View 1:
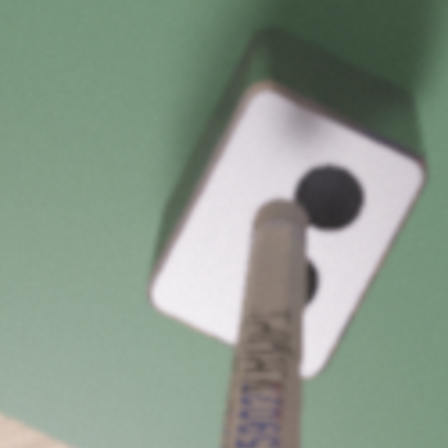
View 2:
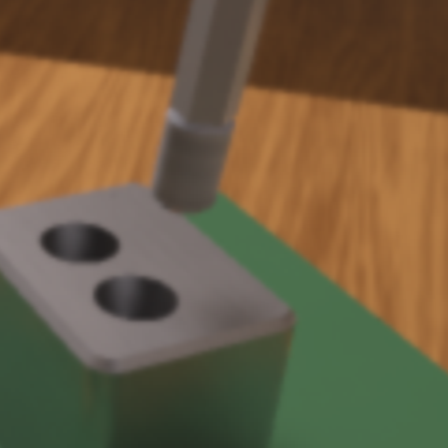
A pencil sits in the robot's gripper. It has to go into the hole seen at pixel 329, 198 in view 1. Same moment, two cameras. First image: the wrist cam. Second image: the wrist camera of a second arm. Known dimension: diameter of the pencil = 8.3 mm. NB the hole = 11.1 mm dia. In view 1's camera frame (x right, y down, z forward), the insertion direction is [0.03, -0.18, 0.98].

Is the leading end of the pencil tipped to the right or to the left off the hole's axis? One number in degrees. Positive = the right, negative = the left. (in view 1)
0.7
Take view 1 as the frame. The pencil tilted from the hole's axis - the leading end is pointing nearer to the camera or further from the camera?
further
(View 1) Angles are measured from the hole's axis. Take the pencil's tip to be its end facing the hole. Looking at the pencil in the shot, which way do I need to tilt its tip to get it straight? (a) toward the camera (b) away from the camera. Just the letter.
a
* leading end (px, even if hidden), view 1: (280, 223)
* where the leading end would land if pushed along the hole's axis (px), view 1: (281, 193)
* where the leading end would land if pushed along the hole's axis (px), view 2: (170, 277)
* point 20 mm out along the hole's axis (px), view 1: (330, 253)
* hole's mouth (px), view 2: (135, 297)
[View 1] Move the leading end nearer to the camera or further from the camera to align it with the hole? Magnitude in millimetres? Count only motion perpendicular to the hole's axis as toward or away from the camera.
further, 1 mm
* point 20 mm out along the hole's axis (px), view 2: (153, 157)
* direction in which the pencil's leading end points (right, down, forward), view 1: [0.04, -0.09, 1.00]
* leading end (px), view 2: (181, 201)
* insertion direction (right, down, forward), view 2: [-0.03, 0.81, 0.59]
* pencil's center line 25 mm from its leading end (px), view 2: (226, 15)
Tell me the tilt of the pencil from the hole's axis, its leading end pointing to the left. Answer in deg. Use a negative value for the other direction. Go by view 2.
4.9
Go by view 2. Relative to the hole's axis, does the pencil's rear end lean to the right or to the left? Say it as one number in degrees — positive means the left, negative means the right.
-4.9
